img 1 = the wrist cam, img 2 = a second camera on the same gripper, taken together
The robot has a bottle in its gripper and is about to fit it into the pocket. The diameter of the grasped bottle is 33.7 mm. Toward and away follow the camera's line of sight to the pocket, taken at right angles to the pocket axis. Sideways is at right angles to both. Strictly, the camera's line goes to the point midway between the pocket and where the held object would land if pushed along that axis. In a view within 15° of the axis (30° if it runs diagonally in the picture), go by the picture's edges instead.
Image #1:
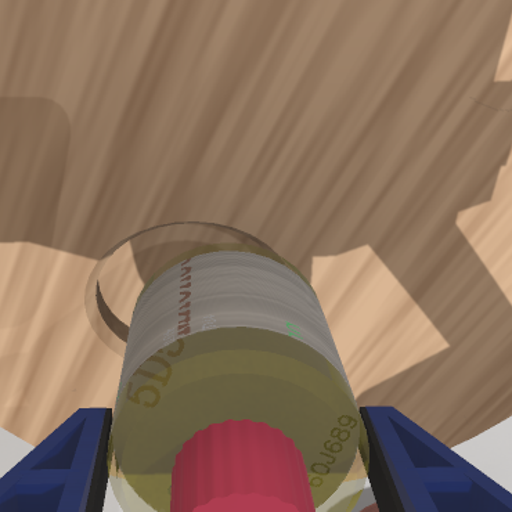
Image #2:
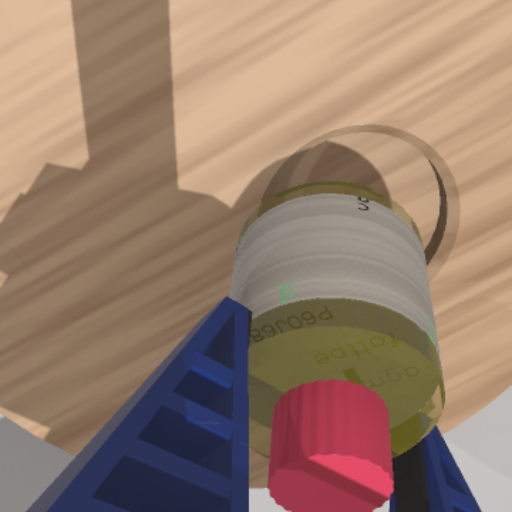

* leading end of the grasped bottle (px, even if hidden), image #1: [226, 325]
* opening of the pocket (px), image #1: [190, 304]
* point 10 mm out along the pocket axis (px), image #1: [191, 343]
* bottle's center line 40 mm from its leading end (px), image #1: [240, 494]
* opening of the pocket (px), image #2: [360, 228]
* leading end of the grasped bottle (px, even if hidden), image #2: [329, 252]
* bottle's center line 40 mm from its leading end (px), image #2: [330, 434]
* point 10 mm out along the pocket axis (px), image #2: [372, 250]
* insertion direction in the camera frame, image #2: [-0.17, -0.53, 0.83]
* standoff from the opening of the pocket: 10.3 mm
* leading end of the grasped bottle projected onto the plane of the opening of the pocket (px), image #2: [320, 229]
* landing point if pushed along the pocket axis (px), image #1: [223, 285]
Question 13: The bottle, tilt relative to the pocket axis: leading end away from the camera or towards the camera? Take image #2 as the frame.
towards
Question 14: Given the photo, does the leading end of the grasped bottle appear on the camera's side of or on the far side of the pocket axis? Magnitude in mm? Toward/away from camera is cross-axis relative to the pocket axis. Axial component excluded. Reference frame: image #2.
camera's side, 3.6 mm
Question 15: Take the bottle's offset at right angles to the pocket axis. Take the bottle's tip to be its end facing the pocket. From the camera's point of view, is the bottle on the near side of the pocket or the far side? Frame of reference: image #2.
The near side.
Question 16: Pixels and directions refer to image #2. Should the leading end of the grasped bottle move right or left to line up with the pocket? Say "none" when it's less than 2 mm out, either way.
right
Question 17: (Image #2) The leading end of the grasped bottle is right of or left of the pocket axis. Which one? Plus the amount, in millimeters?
left, 7.2 mm
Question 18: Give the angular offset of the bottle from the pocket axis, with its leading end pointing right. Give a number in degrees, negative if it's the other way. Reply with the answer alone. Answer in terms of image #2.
14.4
